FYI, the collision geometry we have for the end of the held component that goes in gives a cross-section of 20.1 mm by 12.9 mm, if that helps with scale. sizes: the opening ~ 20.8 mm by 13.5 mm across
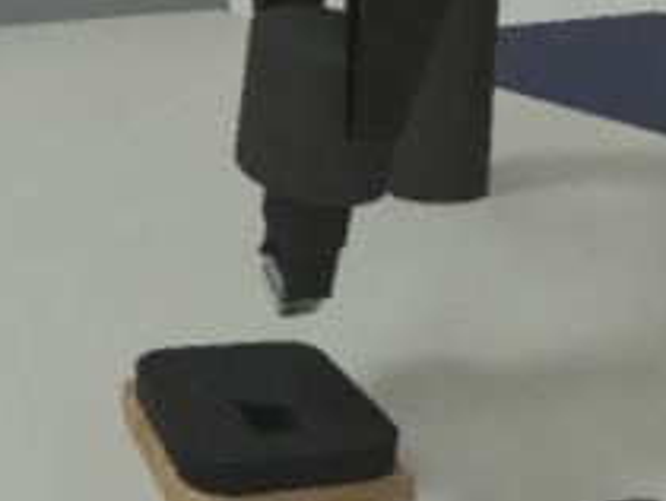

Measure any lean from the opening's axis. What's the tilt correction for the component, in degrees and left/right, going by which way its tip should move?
4° right

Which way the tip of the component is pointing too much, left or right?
It points too much to the left.

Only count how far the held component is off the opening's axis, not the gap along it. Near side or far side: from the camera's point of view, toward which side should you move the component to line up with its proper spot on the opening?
Near side

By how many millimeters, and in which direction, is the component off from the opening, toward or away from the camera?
17.1 mm away from the camera

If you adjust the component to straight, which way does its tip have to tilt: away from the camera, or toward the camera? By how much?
Toward the camera, 10 degrees

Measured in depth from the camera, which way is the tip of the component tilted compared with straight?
Away from the camera

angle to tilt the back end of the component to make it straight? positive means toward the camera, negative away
-10°

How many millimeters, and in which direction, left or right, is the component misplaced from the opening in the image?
2.5 mm, right

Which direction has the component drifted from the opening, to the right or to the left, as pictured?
It has drifted to the right.

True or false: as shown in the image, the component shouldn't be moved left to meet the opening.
False
